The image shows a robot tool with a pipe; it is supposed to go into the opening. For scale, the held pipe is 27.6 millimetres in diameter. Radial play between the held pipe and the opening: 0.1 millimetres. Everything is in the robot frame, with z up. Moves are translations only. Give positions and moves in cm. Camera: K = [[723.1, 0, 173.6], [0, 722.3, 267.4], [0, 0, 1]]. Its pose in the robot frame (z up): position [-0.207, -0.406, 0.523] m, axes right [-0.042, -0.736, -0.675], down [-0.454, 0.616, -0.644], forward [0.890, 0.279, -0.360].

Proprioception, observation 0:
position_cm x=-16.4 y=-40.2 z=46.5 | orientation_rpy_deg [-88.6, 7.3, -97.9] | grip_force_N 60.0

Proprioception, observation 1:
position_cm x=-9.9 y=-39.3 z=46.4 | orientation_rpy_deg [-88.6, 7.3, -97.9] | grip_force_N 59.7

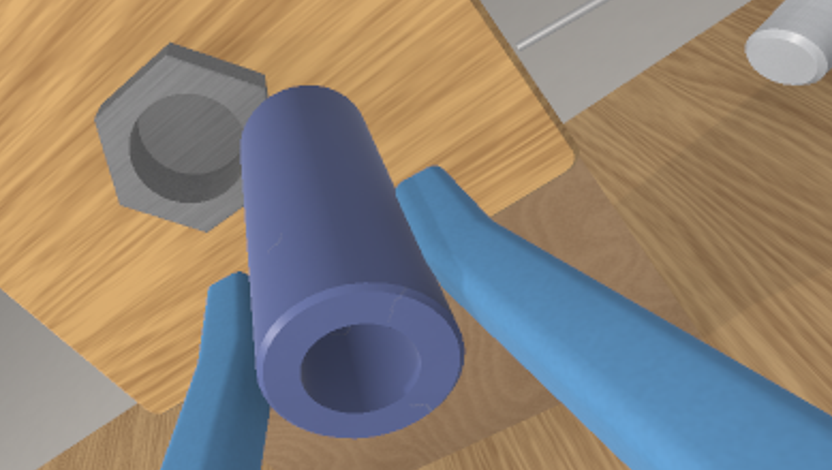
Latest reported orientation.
[-88.6, 7.3, -97.9]
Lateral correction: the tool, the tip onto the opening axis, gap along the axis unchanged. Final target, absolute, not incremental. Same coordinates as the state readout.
x=-9.5 y=-37.1 z=47.8
